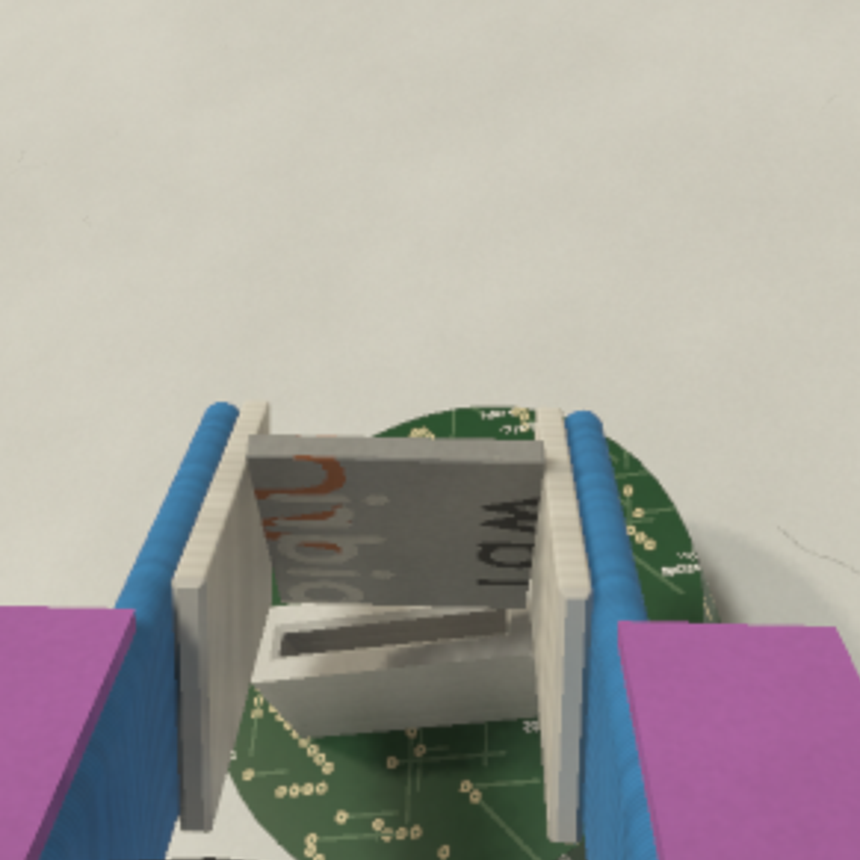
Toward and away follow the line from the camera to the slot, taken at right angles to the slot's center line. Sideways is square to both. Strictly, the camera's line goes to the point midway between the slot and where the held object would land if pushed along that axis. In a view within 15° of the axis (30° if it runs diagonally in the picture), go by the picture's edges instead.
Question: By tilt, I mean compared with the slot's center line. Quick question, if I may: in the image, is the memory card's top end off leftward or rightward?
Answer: It is off 10° rightward.
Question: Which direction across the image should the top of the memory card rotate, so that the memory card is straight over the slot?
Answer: Left
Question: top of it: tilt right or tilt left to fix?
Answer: left
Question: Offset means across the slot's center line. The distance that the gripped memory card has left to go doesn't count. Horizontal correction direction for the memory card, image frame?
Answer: left
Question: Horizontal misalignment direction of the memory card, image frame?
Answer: right
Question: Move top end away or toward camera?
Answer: away
